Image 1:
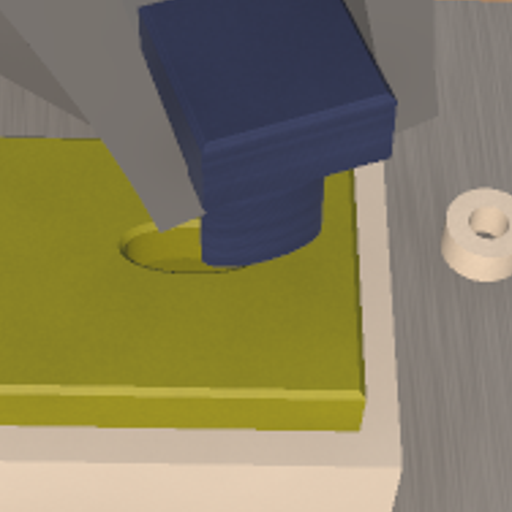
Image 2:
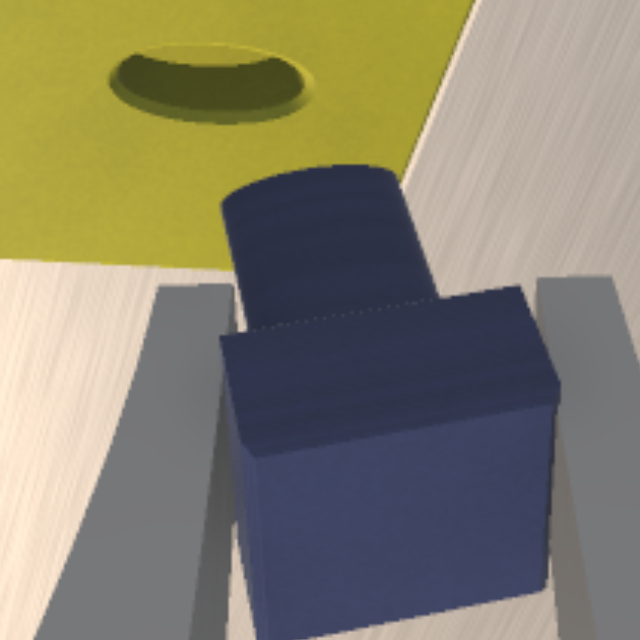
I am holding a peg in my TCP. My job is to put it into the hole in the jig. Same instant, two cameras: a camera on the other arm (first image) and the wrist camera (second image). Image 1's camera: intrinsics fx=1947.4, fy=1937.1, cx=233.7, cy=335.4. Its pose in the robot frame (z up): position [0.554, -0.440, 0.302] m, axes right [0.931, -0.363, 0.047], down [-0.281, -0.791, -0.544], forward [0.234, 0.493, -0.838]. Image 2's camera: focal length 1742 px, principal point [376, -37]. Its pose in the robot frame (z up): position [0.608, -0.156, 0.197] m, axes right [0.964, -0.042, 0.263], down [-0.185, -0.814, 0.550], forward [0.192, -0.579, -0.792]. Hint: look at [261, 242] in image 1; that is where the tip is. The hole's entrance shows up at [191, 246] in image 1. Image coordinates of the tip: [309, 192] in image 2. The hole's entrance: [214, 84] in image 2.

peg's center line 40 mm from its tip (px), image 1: [264, 71]
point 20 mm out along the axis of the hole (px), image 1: [195, 168]
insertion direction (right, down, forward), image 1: [-0.05, 0.54, 0.84]
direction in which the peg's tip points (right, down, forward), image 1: [0.00, 0.54, 0.84]
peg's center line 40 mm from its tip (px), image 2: [394, 487]
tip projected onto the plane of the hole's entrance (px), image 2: [289, 135]
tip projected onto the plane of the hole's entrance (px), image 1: [258, 278]
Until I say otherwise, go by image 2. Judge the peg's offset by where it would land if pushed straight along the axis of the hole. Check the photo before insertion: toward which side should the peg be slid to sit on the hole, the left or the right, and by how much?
The left, 6.0 mm
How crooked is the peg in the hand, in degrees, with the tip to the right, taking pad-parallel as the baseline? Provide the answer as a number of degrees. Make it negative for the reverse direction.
-12
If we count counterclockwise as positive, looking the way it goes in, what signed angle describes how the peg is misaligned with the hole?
19°
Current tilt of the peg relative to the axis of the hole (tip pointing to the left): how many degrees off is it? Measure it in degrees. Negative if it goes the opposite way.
-2
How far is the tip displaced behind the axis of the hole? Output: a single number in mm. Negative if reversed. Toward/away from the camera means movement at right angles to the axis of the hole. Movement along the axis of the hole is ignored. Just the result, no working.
10.5
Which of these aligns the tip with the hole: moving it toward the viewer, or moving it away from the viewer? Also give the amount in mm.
toward, 10.5 mm
